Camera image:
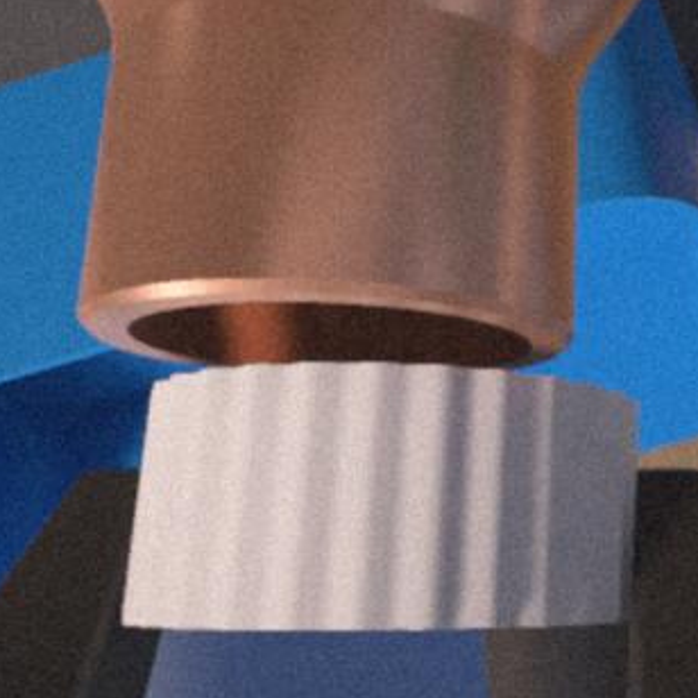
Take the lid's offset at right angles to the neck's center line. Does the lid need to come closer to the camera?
Yes.

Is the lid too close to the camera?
No.

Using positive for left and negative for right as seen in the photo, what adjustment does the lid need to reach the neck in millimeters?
+5.1 mm

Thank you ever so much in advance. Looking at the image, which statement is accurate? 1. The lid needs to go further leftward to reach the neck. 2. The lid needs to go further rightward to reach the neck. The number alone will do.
1

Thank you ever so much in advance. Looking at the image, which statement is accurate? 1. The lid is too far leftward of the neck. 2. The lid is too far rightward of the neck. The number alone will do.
2
